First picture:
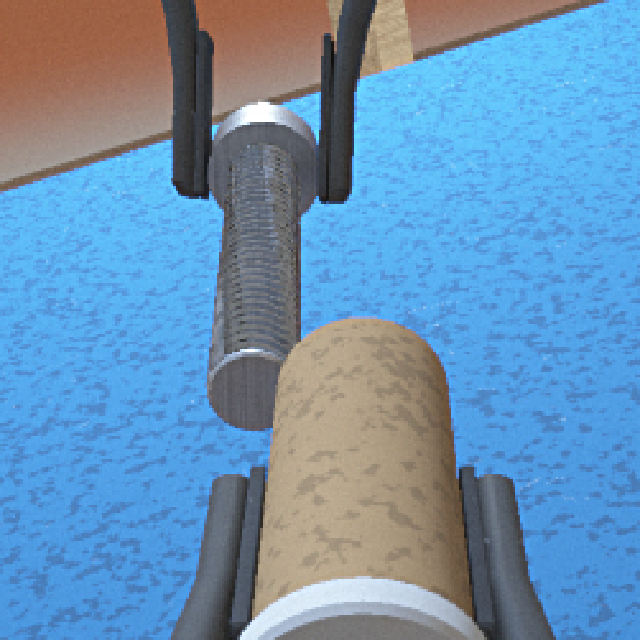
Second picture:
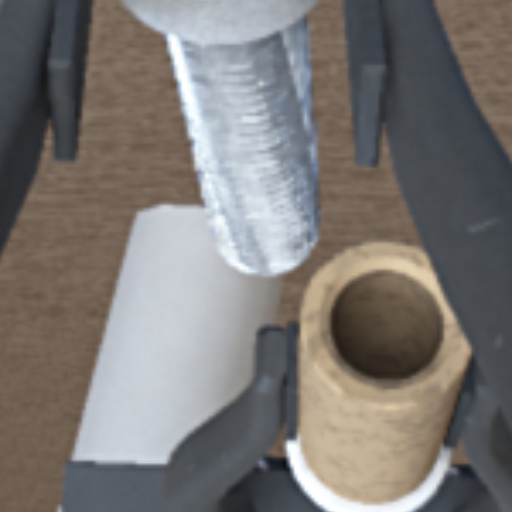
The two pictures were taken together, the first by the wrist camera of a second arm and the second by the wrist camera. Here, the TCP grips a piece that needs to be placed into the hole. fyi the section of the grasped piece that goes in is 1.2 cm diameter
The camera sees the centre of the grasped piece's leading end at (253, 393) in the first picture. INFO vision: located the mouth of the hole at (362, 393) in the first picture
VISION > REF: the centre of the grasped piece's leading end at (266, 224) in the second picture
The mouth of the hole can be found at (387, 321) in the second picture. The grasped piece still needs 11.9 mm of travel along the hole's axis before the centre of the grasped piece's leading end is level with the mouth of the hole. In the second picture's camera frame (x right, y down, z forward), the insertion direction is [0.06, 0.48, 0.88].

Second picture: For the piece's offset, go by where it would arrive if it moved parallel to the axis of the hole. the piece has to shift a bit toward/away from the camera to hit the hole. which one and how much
toward, 6 mm
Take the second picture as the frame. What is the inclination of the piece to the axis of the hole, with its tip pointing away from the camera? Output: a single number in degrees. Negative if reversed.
2
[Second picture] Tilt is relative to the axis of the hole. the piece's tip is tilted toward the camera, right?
no
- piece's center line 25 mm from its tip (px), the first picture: (257, 300)
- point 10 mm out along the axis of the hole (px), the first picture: (362, 352)
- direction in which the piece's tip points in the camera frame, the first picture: [0.04, 0.59, -0.80]
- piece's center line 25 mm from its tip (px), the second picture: (254, 142)
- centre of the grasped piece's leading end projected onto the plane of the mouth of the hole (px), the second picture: (267, 261)
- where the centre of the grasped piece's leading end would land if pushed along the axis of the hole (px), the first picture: (246, 443)
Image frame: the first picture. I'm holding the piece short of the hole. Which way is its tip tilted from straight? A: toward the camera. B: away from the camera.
B
